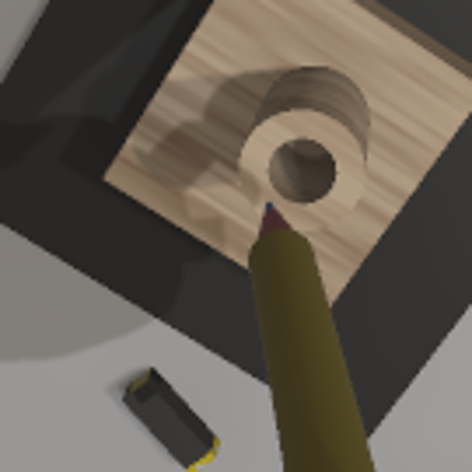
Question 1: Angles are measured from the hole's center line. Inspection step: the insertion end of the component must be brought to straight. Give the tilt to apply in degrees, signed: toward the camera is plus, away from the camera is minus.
-3°
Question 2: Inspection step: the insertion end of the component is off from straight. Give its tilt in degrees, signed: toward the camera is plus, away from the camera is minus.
3°
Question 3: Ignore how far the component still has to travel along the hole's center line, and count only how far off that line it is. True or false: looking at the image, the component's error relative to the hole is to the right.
False
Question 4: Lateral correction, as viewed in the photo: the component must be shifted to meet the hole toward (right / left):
Right
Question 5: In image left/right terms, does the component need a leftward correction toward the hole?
No
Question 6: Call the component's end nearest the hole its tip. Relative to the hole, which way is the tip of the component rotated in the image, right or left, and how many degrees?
Left, 12 degrees
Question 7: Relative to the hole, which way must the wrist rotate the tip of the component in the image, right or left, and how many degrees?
Right, 12 degrees
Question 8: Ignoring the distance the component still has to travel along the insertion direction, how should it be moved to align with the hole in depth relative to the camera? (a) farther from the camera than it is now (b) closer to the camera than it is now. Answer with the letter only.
b
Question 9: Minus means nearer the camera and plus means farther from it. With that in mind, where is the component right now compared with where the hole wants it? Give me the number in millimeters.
+1.5 mm
